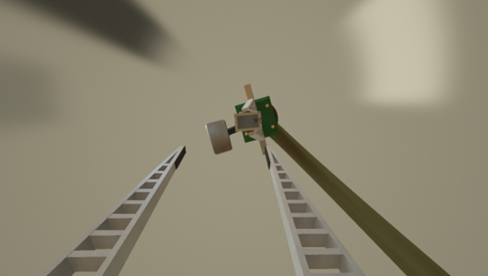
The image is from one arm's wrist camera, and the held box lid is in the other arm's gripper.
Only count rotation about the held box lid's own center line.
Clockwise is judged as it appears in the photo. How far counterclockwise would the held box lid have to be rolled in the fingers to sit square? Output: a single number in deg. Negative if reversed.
11

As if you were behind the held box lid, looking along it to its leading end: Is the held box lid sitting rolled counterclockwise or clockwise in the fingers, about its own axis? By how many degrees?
Counterclockwise, 11 degrees

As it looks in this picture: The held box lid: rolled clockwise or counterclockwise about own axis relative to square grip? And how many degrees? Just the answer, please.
Clockwise, 11 degrees
